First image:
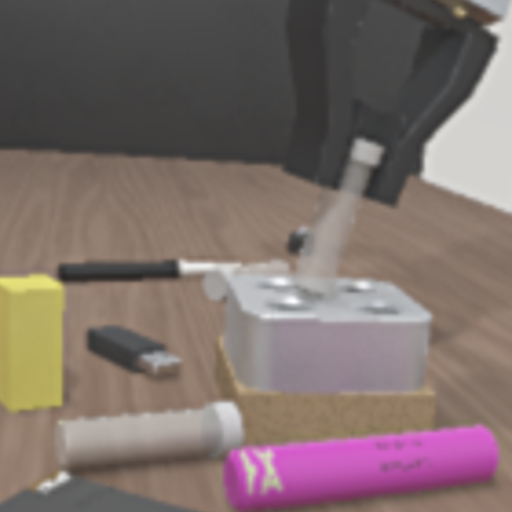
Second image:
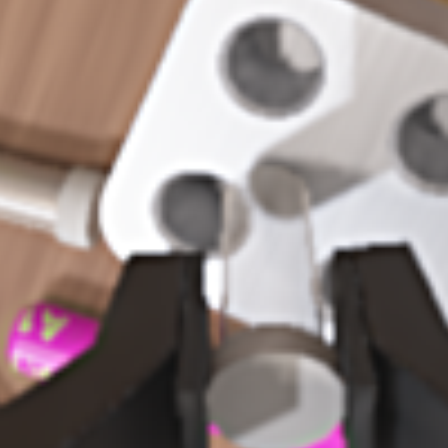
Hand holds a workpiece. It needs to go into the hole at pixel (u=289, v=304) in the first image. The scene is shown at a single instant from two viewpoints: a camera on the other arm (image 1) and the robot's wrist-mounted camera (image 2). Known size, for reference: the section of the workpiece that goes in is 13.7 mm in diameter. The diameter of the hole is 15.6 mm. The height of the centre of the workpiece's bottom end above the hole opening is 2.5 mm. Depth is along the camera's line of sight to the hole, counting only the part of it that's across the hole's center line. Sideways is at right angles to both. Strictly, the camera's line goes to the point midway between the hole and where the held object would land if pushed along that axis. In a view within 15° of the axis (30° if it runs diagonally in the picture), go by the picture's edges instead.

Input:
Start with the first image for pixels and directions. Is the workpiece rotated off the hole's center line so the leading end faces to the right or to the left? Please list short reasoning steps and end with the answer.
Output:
Leading end at (310, 291)
50 mm back along its center line: (356, 150)
If it were straight, that would be at (323, 143)
The difference has a component of 33.5 px to the right
At about 3.0 px/mm, that's 33.5 / 3.0 = 11.2 mm
Its rear end leans asin(11.2 / 50) = 13° that way, so its leading end points to the left
Answer: Left
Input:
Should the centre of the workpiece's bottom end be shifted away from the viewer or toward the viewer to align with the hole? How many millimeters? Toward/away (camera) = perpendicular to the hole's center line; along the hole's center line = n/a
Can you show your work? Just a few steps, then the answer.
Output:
The first image: leading end at (310, 291), hole at (289, 304)
The second image: leading end at (266, 198), hole at (200, 215)
Let g be the gap along the axis, d the offset away from the first image's camera, and s the offset to the right in the first image
s ≈ 6.5 mm
In the first image it looks 5.0 mm out along the axis: 0.97 g + 0.23 d = 5.0
In the second image it looks -8.1 mm out along the axis: 0.49 g - 0.87 d + 0.09 s = -8.1
Solving: g = 2.5 mm, d = 11.4 mm
Answer: 11.4 mm toward
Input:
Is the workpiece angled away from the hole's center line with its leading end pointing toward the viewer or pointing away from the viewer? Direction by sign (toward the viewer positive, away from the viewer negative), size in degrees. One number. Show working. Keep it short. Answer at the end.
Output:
If it were straight, the workpiece would be seen about 78° from end-on
It's seen about 82° from end-on
Its rear end leans 82 - 78 = 4° away from the viewer, so its leading end points toward the viewer
Answer: 4
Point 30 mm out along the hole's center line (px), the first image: (297, 214)
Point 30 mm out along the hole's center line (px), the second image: (145, 297)
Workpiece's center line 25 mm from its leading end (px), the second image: (269, 280)
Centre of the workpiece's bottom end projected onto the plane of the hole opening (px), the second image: (269, 192)
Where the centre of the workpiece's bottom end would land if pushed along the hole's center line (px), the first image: (309, 298)
